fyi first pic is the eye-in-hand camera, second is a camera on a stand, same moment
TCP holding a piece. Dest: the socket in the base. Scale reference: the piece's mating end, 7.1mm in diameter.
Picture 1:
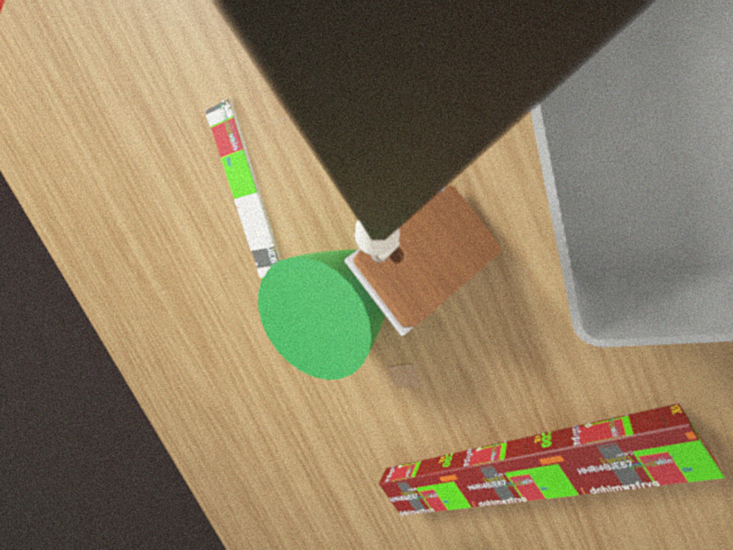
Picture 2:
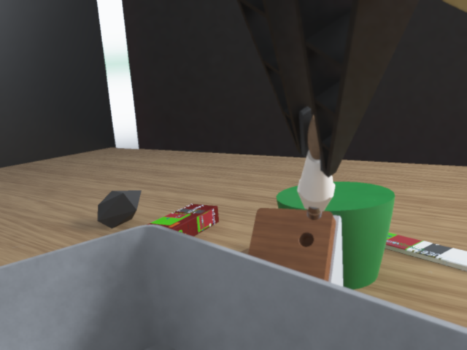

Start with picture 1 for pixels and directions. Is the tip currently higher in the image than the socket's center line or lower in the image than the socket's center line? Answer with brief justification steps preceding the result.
Tip at (379, 253), socket at (397, 255)
Gap along the axis ≈ 9.2 mm
Pushed straight in, it lands at (373, 259)
Its miss has a component of 5.8 px toward the bottom of the picture
Scale that way ≈ 2.18 px/mm
Offset = 5.8 / 2.18 = 2.7 mm
Final answer: lower
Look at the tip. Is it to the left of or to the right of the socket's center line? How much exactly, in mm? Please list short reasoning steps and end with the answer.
Tip at (379, 253), socket at (397, 255)
Gap along the axis ≈ 9.2 mm
Pushed straight in, it lands at (373, 259)
Its miss has a component of 23.6 px to the left
Scale that way ≈ 2.16 px/mm
Offset = 23.6 / 2.16 = 10.9 mm
Final answer: 10.9 mm left
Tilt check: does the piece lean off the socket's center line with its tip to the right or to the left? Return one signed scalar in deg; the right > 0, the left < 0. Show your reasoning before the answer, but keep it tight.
Tip at (379, 253)
10 mm back along its center line: (378, 245)
If it were straight, that would be at (387, 247)
The difference has a component of 8.0 px to the left
At about 2.48 px/mm, that's 8.0 / 2.48 = 3.2 mm
Its back end leans asin(3.2 / 10) = 19° that way, so its tip points to the right
Final answer: 19
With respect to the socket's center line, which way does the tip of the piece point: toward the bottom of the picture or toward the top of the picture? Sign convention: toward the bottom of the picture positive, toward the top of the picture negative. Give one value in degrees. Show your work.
Tip at (379, 253)
10 mm back along its center line: (378, 245)
If it were straight, that would be at (387, 247)
The difference has a component of 1.2 px toward the top of the picture
At about 2.49 px/mm, that's 1.2 / 2.49 = 0.5 mm
Its back end leans asin(0.5 / 10) = 3° that way, so its tip points toward the bottom of the picture
Final answer: 3
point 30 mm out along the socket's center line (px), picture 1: (424, 234)
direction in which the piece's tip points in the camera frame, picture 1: [0.07, 0.25, 0.96]
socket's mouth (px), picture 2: (306, 239)
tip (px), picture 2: (314, 214)
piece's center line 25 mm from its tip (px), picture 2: (316, 183)
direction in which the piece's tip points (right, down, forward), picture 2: [0.10, 0.60, 0.79]
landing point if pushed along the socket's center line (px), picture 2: (318, 221)
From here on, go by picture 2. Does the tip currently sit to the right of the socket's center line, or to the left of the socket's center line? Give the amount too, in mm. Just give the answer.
6.9 mm right
